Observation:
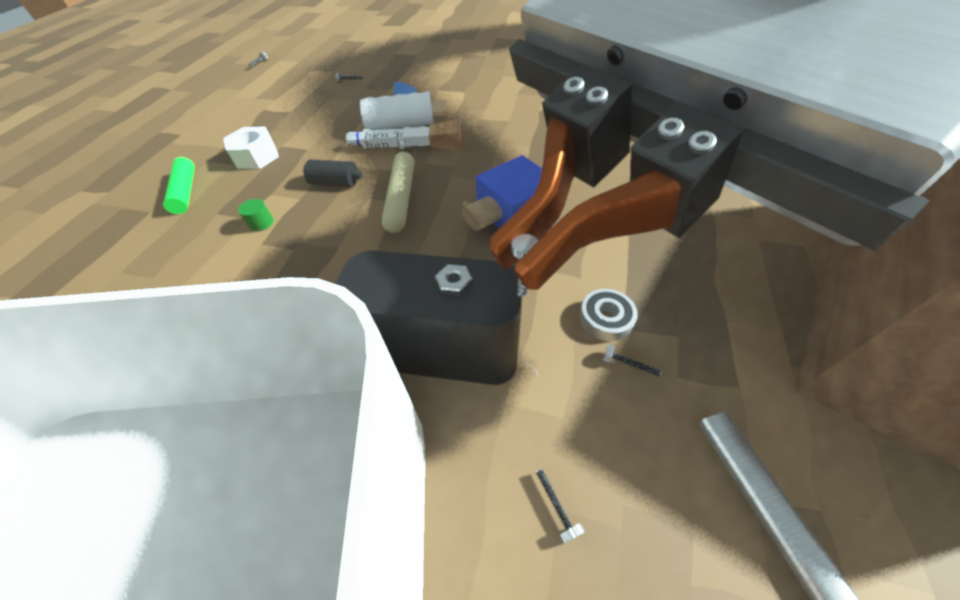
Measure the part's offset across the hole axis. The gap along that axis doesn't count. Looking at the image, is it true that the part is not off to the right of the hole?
No

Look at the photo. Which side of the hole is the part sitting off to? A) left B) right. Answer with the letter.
B

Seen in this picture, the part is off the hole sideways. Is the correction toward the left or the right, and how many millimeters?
Toward the left, 21.3 mm

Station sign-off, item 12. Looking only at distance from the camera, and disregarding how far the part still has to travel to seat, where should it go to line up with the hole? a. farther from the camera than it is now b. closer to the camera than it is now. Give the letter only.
a

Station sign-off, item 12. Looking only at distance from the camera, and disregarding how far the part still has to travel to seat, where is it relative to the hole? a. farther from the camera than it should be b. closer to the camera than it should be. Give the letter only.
b
